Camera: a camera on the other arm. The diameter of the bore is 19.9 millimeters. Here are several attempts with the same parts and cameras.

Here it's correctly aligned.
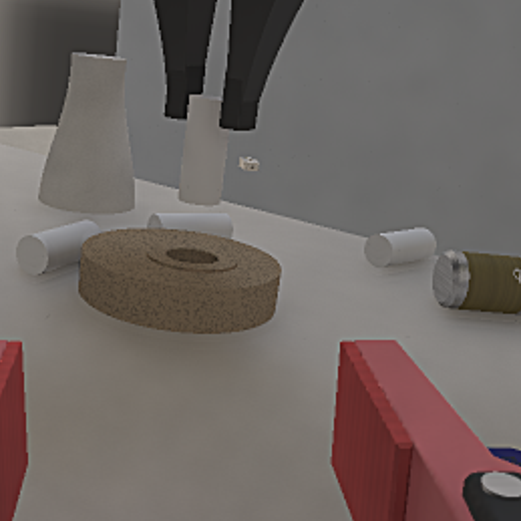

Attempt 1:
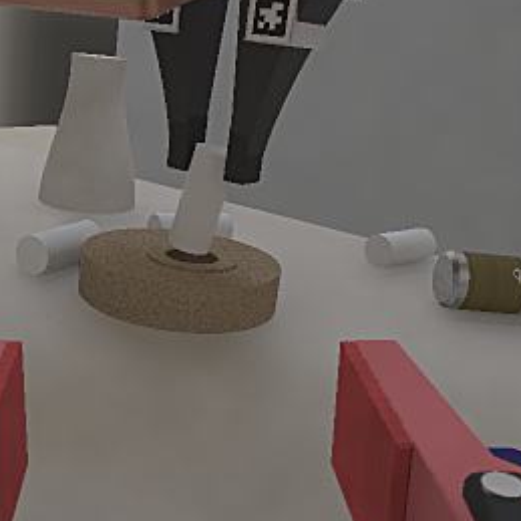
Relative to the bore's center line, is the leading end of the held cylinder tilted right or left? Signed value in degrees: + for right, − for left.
-10
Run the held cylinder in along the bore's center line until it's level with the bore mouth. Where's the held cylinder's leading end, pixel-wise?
[186, 255]

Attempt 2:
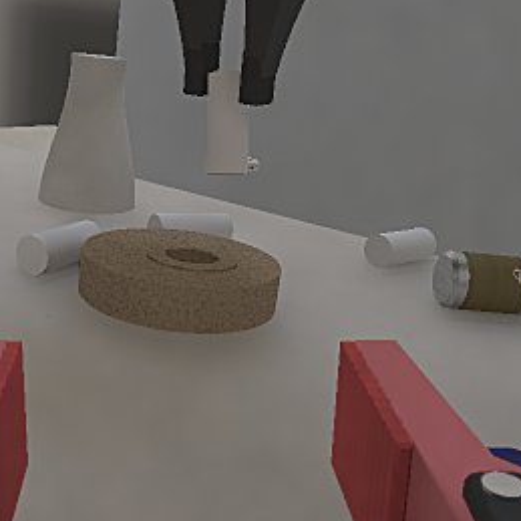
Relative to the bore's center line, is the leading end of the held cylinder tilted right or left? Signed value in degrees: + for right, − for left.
6
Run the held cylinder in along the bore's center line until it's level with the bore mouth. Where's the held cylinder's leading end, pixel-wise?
[217, 249]

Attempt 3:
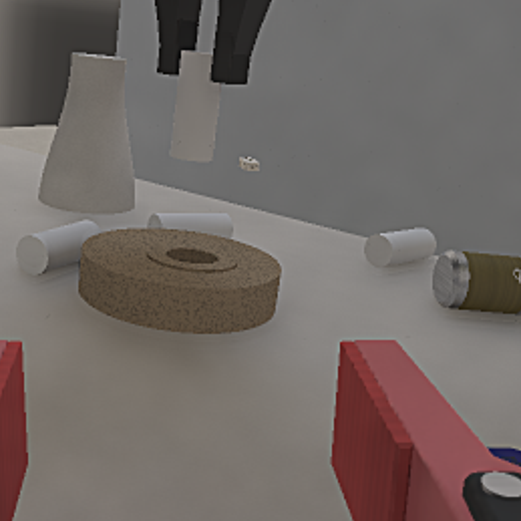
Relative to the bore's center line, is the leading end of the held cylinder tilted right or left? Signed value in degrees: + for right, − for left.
0
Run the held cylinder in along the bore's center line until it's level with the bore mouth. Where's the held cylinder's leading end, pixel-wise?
[180, 251]

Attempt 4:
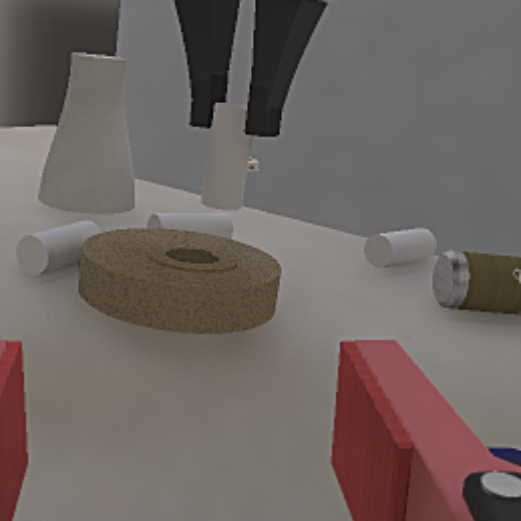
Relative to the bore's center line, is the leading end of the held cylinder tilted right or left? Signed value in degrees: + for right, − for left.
-1
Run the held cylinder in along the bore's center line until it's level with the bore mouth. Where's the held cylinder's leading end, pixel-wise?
[214, 250]

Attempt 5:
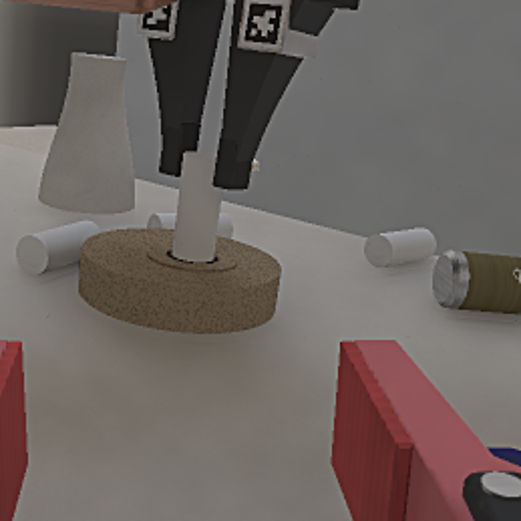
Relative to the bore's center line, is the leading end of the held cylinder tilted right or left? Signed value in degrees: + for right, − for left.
0
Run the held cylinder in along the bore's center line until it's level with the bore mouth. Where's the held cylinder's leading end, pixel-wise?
[192, 256]

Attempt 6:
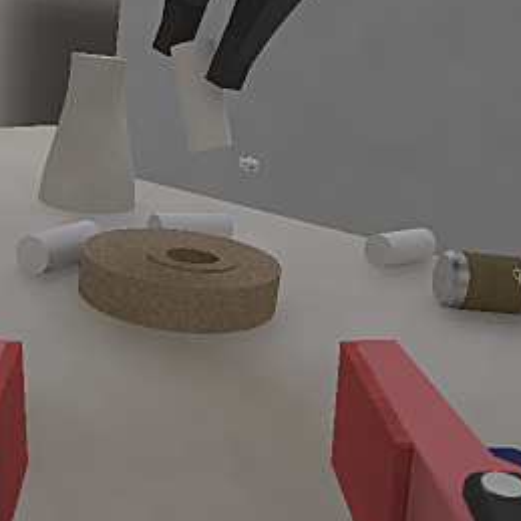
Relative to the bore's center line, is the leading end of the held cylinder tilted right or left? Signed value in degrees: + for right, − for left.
17
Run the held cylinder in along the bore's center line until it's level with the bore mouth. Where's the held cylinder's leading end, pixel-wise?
[197, 256]
